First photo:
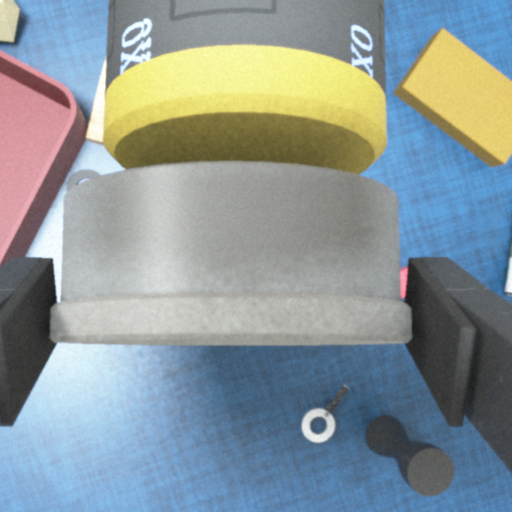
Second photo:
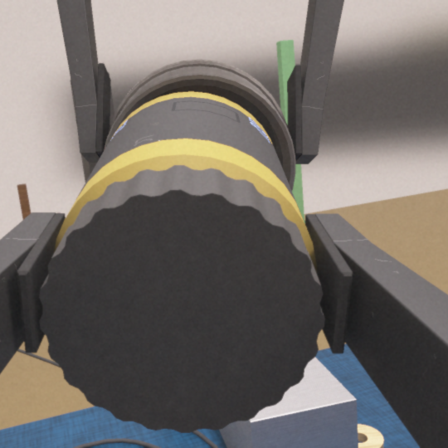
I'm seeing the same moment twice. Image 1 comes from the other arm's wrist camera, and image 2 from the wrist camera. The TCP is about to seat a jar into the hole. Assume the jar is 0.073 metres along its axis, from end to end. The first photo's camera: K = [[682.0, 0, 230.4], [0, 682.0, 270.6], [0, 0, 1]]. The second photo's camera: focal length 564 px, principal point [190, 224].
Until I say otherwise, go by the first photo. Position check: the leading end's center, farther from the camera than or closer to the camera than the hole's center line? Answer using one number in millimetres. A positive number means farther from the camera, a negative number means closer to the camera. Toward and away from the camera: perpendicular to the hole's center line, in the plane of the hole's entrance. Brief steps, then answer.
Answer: The first photo: leading end at [244, 161], hole at [230, 206]
The second photo: leading end at [190, 178], hole at [198, 172]
Let g be the gap along the axis, d the offset away from the first photo's camera, and s the offset to the right in the first photo
s ≈ 2.3 mm
In the first photo it looks 7.9 mm out along the axis: 0.98 g - 0.22 d = 7.9
In the second photo it looks 1.5 mm out along the axis: 0.28 g + 0.96 d - 0.04 s = 1.5
Solving: g = 7.9 mm, d = -0.7 mm
=> -0.7
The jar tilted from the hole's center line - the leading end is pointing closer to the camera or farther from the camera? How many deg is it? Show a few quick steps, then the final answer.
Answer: Leading end at [244, 161]
30 mm back along its center line: [246, 4]
If it were straight, that would be at [243, 1]
The difference has a component of 2.9 px farther from the camera
At about 2.8 px/mm, that's 2.9 / 2.8 = 1.0 mm
Its rear end leans asin(1.0 / 30) = 2° that way, so its leading end points closer to the camera
=> closer, 2 deg
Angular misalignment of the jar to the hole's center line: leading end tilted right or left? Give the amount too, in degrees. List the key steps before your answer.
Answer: Leading end at [244, 161]
30 mm back along its center line: [246, 4]
If it were straight, that would be at [243, 1]
The difference has a component of 2.6 px right
At about 5.46 px/mm, that's 2.6 / 5.46 = 0.5 mm
Its rear end leans asin(0.5 / 30) = 1° that way, so its leading end points left
=> left, 1 deg
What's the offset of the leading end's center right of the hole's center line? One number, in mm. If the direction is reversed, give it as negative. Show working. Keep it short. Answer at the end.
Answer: Leading end at [244, 161], hole at [230, 206]
Gap along the axis ≈ 8.0 mm
Pushed straight in, it lands at [244, 205]
Its miss has a component of 13.3 px right
Scale that way ≈ 5.68 px/mm
Offset = 13.3 / 5.68 = 2.3 mm
=> 2.3
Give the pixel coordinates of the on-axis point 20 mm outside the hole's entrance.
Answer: [230, 97]
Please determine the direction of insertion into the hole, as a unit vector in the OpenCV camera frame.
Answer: [0.00, 0.99, -0.12]
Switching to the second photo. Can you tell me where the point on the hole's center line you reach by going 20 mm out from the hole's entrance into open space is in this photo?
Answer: [199, 194]
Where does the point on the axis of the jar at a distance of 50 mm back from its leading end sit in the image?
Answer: [185, 259]
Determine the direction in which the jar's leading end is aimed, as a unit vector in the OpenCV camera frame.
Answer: [0.02, -0.40, 0.92]
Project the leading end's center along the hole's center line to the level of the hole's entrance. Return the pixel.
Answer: [191, 170]
